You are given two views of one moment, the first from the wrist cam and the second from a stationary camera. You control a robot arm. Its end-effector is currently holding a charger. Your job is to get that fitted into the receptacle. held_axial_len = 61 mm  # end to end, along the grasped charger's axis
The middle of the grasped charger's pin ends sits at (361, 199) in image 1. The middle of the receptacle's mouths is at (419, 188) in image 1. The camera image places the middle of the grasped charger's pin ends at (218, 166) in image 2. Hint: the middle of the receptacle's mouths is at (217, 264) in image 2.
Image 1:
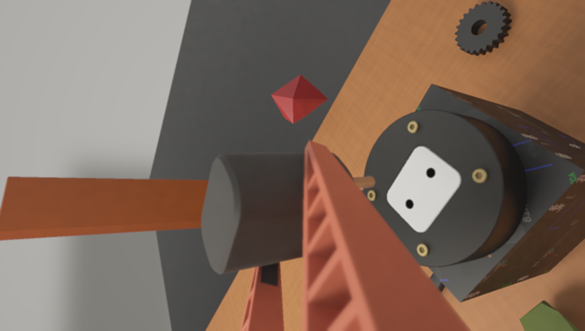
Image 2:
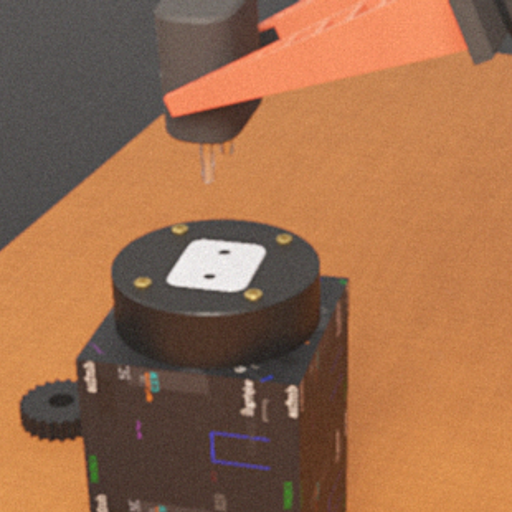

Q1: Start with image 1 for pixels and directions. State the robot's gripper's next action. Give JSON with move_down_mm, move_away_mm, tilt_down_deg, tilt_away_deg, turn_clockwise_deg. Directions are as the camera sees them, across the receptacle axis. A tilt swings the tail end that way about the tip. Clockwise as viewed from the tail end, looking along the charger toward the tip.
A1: {"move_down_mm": -4.3, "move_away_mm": 0.0, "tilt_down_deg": -4, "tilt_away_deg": -4, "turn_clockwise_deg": -3}
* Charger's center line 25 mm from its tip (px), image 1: (311, 205)
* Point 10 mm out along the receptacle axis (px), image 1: (406, 188)
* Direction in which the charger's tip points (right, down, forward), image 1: [0.86, -0.04, 0.51]
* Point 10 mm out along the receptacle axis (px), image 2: (216, 238)
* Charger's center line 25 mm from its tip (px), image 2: (213, 98)
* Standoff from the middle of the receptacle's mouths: 38.7 mm
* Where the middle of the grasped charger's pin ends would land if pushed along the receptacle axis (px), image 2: (222, 269)
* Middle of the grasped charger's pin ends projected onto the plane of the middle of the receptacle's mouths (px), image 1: (420, 197)
